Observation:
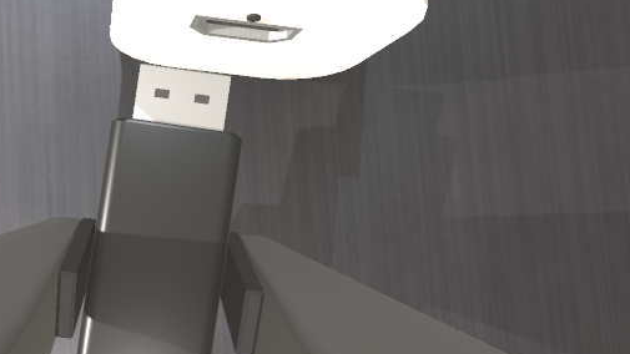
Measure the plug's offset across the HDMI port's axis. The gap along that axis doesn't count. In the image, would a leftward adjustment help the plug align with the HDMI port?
No

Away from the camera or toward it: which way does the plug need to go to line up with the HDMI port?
toward

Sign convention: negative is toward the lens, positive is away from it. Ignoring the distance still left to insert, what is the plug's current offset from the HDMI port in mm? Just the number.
1.3

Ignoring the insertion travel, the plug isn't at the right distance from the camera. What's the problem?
It's too far from the camera.

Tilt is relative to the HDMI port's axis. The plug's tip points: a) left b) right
b

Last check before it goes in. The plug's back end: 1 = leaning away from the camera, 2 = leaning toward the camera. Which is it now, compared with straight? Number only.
1

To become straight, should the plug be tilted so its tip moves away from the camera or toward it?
It should be tilted so its tip moves away from the camera.
